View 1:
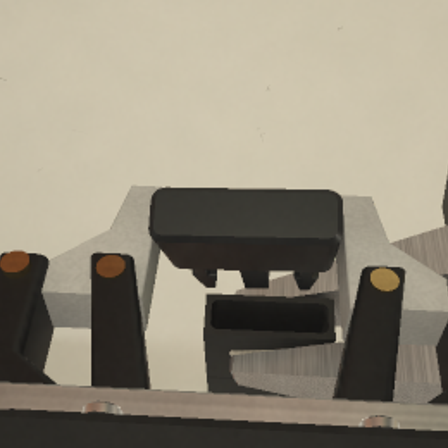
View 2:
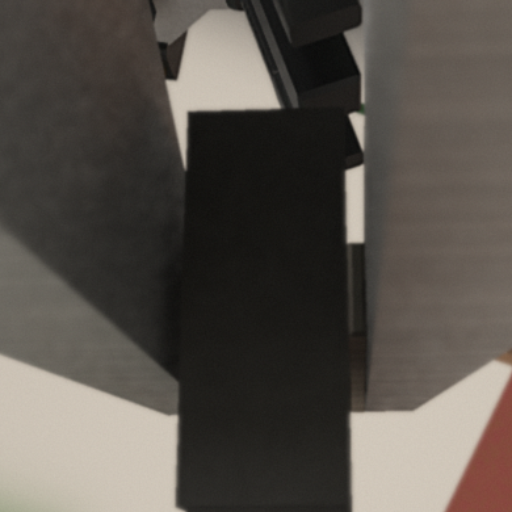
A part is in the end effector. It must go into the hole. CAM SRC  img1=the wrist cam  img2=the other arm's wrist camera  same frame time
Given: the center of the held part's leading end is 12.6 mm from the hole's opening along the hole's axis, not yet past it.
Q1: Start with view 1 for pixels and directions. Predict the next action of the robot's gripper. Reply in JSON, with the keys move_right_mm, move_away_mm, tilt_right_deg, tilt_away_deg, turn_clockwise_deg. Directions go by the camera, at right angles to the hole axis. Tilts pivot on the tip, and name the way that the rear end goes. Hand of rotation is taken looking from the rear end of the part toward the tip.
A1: {"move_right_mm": 3.9, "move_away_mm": -4.2, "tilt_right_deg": 3, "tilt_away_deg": 19, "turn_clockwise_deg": -1}

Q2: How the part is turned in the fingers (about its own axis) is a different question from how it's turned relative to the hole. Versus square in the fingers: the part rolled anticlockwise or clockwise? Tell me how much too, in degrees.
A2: anticlockwise, 1 degree

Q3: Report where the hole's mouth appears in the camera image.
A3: (269, 316)

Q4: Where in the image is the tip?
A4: (257, 275)

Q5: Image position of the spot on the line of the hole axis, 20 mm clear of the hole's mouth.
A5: (274, 276)

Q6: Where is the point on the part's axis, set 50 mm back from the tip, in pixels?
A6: (245, 215)

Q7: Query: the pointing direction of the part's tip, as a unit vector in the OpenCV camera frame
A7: [0.07, 0.27, 0.96]

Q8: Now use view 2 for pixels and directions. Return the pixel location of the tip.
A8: (332, 105)

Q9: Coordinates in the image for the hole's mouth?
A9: (284, 208)

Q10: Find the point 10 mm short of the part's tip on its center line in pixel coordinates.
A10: (300, 28)

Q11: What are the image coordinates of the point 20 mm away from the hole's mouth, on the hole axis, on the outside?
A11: (284, 17)

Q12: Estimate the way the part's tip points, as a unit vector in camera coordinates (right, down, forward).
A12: [0.33, 0.90, -0.30]

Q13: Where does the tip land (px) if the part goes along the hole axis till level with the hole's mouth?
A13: (334, 223)

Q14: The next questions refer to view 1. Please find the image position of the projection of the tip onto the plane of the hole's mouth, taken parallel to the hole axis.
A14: (255, 299)

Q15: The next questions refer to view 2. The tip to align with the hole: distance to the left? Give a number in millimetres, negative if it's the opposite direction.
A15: 4.6

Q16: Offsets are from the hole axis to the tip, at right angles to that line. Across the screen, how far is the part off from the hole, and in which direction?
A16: 4.6 mm to the right
